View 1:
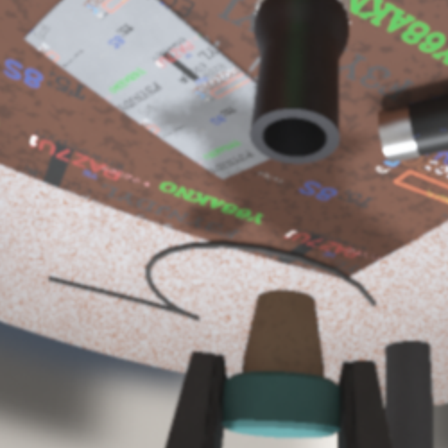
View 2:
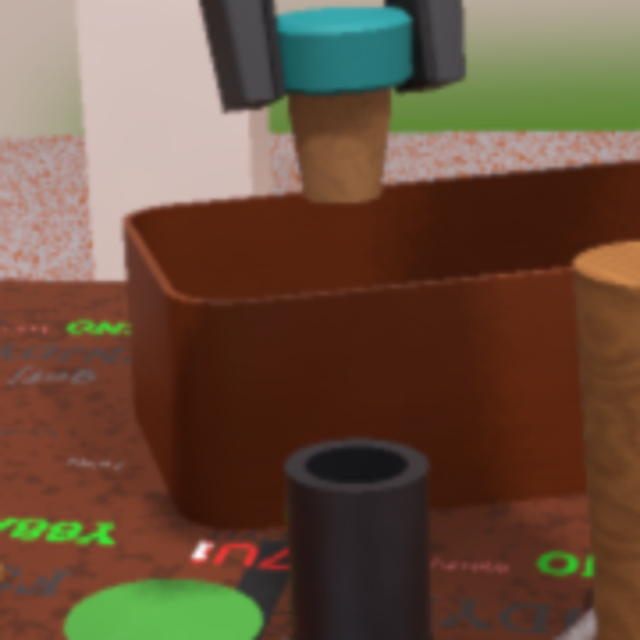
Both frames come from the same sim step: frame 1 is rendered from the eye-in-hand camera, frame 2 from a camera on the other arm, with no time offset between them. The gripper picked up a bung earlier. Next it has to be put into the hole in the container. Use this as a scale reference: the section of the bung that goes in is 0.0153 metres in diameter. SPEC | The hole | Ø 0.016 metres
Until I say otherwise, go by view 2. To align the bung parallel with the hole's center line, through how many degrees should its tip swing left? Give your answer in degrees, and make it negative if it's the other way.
0

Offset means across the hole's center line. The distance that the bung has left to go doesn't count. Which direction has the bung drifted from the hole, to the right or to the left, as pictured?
It has drifted to the left.

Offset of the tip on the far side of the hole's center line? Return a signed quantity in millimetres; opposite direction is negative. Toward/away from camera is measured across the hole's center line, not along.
2.6

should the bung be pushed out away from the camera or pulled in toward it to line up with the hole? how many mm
pulled in toward the camera, 2.6 mm
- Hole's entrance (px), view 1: (294, 138)
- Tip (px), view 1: (286, 299)
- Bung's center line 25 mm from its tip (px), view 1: (280, 422)
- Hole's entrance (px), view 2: (356, 464)
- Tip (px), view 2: (342, 194)
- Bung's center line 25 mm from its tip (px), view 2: (337, 29)
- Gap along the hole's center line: 42.7 mm
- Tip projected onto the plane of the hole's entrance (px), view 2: (350, 458)
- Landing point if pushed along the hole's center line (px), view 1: (295, 131)
